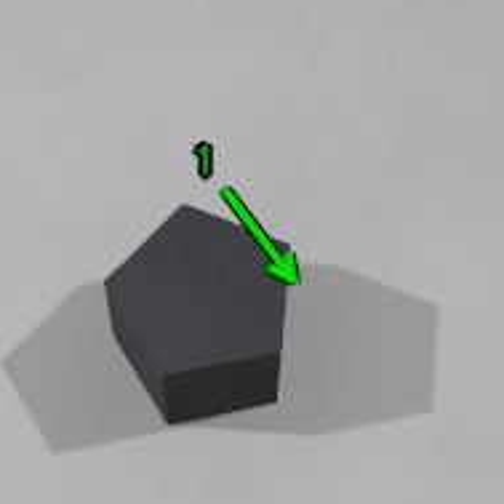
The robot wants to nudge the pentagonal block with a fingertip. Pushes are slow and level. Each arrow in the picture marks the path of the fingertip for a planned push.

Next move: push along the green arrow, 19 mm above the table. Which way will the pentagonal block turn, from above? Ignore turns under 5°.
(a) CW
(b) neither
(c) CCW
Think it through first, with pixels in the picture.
The push goes from [226, 191] to [293, 279].
In the picture, it goes mostly down.
The center of mass is at [205, 318].
The push's line passes right of the center of mass.
Pushing down, right of the center of mass, turns it clockwise.
Answer: a
